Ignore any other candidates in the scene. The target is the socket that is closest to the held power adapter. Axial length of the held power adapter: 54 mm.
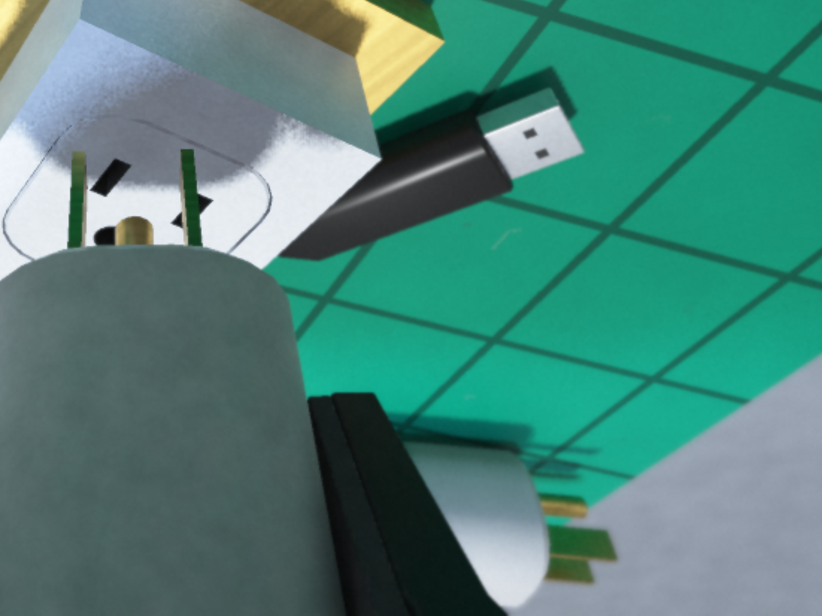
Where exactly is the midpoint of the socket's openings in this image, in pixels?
[133, 216]
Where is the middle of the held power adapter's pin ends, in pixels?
[133, 194]
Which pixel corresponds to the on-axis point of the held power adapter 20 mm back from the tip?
[136, 339]
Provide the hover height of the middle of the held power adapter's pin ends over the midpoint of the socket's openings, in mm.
7
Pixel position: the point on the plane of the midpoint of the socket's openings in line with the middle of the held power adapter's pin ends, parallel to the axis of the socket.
[136, 153]
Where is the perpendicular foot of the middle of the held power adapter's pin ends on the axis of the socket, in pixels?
[130, 257]
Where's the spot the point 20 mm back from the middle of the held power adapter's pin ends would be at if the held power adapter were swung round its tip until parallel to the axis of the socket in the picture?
[125, 338]
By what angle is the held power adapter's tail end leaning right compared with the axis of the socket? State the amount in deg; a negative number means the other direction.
4
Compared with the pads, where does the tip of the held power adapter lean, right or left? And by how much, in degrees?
0°
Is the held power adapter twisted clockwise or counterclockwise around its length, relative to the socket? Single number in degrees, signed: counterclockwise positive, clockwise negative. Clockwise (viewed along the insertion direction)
30
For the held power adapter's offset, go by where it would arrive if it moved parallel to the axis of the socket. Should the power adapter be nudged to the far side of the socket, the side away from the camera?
Yes
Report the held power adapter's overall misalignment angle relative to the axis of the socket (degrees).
4
